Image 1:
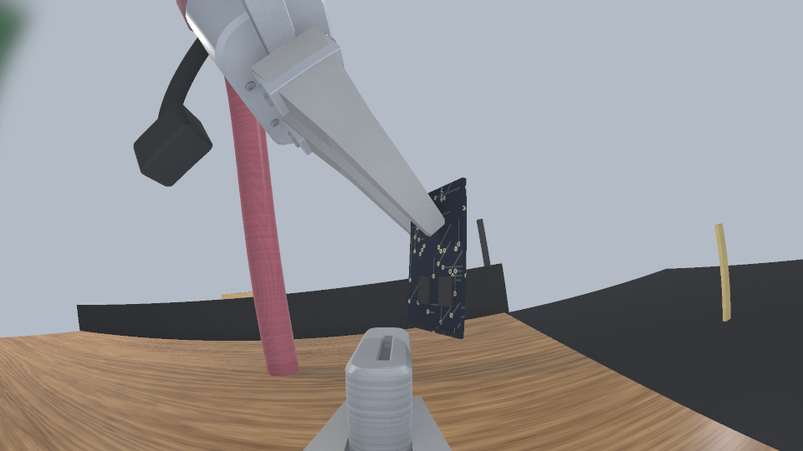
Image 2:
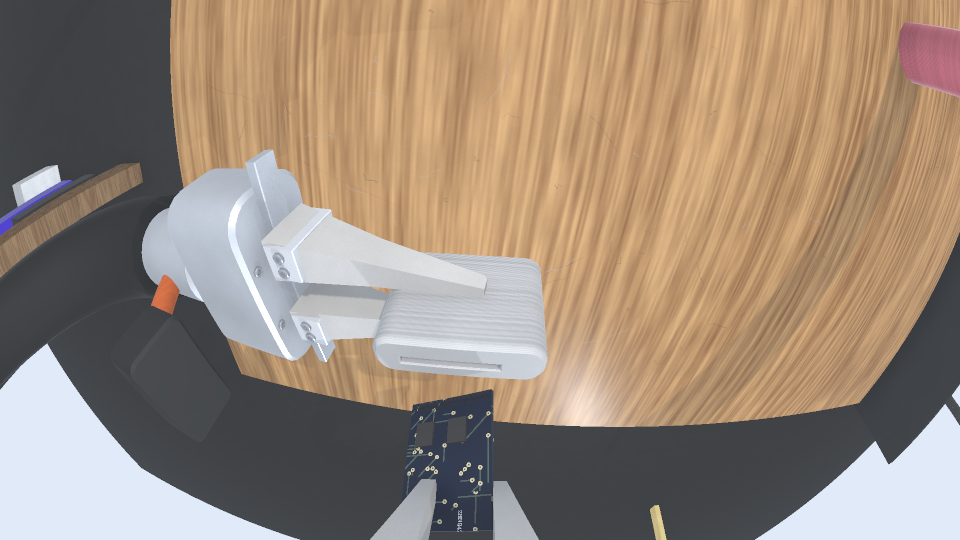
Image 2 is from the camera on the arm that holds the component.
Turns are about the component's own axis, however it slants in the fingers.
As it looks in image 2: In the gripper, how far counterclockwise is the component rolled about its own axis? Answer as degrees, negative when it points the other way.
+25.3
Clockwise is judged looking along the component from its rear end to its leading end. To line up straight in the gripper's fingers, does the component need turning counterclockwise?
No
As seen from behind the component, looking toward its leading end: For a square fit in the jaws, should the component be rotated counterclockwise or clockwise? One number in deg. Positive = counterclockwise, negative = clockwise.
-25.3
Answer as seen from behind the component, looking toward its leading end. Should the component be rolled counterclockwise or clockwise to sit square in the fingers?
Clockwise
